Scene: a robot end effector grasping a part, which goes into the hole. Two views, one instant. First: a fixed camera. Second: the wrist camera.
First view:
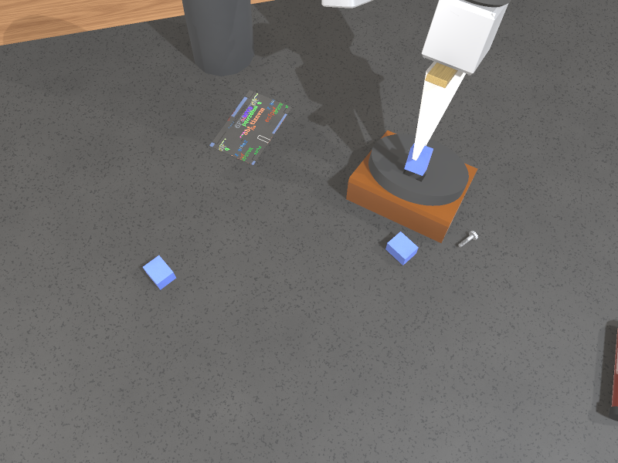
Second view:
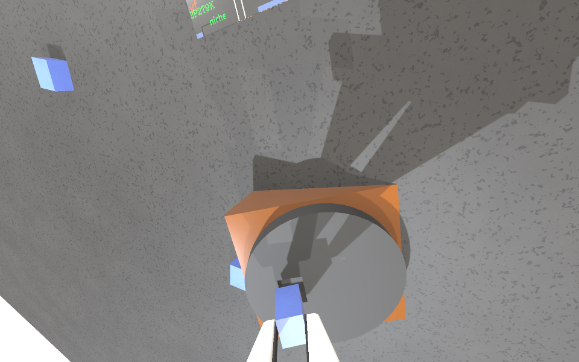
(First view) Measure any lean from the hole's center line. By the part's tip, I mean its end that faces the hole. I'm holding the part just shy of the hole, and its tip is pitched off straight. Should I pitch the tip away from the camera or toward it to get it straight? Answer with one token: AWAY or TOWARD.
AWAY

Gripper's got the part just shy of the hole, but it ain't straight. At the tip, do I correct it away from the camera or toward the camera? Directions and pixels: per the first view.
Away

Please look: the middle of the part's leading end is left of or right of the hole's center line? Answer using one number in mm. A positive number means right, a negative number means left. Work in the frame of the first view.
-0.6

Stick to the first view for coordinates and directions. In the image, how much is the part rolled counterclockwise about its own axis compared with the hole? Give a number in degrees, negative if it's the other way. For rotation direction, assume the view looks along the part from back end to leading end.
0

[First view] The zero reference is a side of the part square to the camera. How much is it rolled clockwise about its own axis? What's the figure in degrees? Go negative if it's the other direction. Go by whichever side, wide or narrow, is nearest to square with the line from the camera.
9

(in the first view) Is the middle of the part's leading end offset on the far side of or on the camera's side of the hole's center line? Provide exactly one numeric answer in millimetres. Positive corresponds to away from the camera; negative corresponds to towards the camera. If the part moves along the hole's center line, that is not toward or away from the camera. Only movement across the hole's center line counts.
-1.6

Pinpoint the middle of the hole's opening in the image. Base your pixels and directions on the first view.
(414, 173)

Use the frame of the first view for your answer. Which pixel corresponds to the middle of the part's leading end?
(415, 169)

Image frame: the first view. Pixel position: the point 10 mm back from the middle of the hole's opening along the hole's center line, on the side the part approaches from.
(417, 165)

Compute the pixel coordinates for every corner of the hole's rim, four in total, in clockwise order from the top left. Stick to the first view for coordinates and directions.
(407, 165), (426, 173), (421, 181), (402, 173)

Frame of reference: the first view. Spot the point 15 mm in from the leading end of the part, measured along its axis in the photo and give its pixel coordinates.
(419, 155)

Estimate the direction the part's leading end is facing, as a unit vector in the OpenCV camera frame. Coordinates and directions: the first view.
[-0.16, 0.78, 0.61]

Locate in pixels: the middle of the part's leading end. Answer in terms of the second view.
(289, 299)

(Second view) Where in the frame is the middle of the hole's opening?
(292, 291)

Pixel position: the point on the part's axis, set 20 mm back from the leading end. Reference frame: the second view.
(292, 326)

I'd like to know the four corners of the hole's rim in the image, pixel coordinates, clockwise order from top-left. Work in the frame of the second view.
(277, 280), (301, 276), (307, 301), (283, 305)

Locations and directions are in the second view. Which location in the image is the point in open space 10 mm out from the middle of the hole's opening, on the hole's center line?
(292, 304)

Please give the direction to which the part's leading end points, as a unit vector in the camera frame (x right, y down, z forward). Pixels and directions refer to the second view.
[-0.06, -0.25, 0.97]

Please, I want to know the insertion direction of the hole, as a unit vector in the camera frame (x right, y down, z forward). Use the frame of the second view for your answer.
[0.00, -0.33, 0.94]

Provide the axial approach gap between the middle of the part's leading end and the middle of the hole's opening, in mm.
6.1 mm

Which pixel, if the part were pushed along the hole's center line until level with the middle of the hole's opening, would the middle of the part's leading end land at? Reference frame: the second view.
(289, 291)

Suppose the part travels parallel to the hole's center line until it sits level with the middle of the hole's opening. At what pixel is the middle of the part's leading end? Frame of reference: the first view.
(413, 174)

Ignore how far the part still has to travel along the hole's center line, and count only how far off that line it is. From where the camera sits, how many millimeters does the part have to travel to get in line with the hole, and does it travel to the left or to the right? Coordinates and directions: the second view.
1.7 mm, to the right

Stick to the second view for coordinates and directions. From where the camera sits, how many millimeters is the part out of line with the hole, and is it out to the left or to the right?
1.7 mm, to the left
